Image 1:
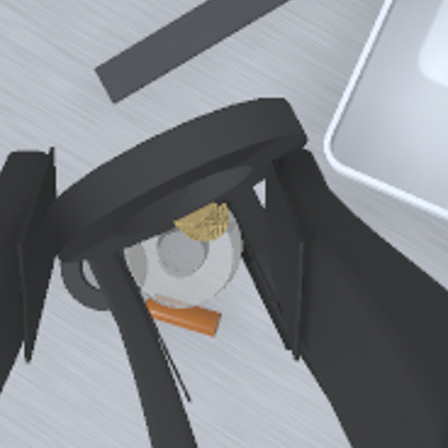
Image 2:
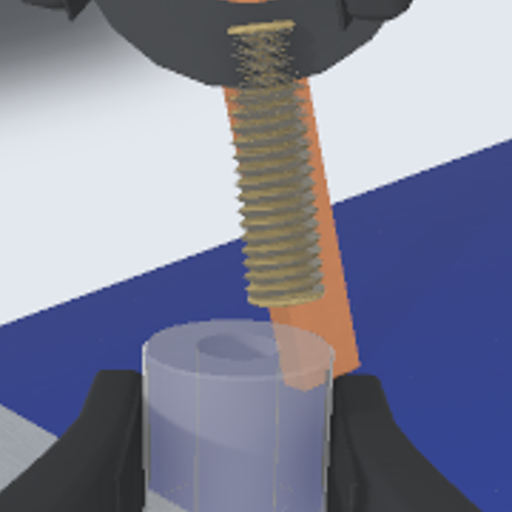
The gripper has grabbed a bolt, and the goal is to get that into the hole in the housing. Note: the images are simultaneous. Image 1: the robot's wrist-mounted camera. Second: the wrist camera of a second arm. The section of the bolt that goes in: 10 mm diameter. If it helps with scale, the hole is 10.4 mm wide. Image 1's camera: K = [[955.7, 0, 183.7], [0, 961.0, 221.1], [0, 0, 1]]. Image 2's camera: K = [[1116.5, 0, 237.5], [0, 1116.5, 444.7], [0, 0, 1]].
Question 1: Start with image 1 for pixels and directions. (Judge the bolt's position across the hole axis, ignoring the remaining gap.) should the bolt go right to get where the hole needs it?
no
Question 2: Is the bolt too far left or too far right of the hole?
right
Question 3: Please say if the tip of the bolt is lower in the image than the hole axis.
No
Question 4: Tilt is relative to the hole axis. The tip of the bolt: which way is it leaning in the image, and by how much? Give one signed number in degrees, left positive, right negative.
-8°
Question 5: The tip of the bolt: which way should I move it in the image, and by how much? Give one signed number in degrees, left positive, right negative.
8°
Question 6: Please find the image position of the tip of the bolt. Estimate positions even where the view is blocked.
(204, 217)
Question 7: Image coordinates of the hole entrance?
(183, 245)
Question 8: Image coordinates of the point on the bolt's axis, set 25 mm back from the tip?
(190, 201)
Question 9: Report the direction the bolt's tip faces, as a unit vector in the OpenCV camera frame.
[0.12, 0.10, 0.99]
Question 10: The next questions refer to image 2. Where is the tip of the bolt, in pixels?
(286, 298)
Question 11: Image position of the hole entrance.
(238, 346)
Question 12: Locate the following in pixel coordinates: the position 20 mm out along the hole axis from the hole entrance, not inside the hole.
(241, 181)
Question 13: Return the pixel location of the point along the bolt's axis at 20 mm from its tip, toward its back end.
(270, 131)
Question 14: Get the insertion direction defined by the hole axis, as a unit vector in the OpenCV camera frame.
[-0.02, 0.92, 0.39]
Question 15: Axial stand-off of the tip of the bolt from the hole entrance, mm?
5.4 mm
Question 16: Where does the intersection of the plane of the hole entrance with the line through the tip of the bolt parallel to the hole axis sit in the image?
(285, 340)
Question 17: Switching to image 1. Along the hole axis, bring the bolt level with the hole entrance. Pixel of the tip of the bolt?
(203, 220)
